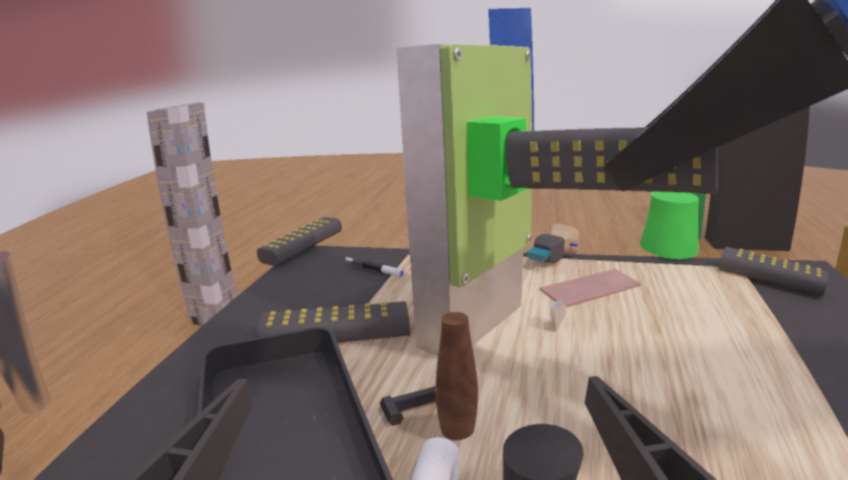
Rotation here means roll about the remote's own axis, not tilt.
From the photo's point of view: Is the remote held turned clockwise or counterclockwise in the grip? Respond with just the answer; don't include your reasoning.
clockwise
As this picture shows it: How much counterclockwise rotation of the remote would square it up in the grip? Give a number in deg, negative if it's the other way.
+14
